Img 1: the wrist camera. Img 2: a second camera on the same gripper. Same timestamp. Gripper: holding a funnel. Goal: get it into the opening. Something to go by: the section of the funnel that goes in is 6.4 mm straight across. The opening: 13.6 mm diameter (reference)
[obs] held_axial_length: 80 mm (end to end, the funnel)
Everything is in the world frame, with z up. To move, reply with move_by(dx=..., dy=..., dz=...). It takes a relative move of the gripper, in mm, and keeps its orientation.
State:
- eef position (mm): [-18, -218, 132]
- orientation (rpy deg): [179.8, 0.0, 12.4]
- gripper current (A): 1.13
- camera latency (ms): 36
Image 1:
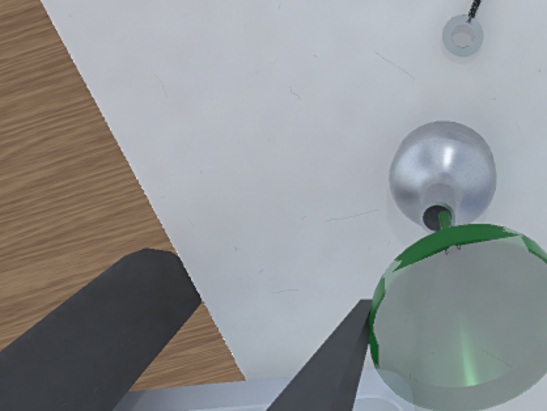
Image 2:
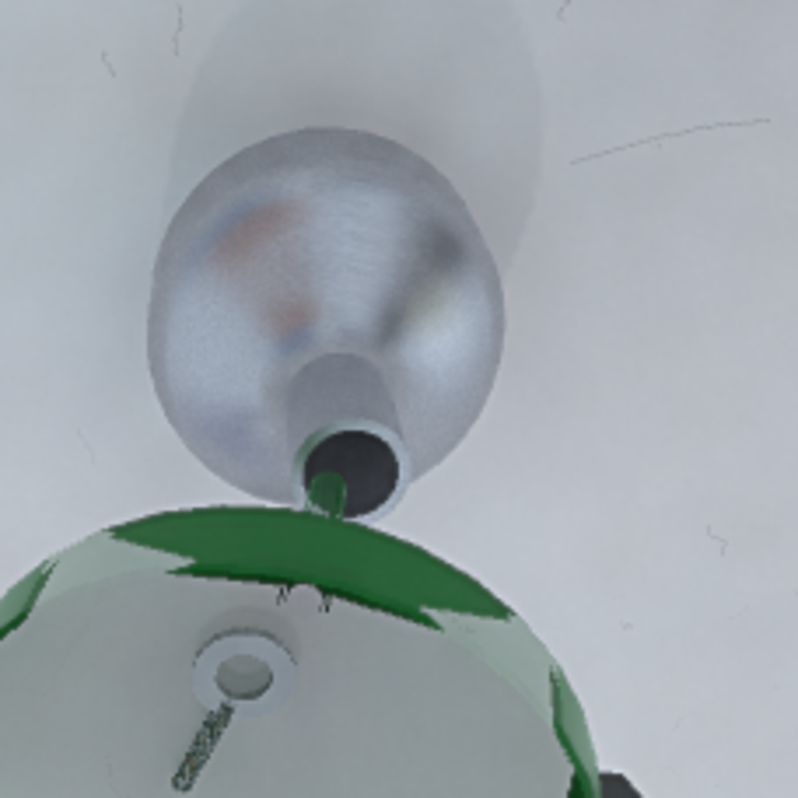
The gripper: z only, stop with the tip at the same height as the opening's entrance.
move_by(dx=0, dy=0, dz=-1)
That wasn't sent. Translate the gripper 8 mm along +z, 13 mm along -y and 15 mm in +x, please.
move_by(dx=15, dy=-13, dz=8)
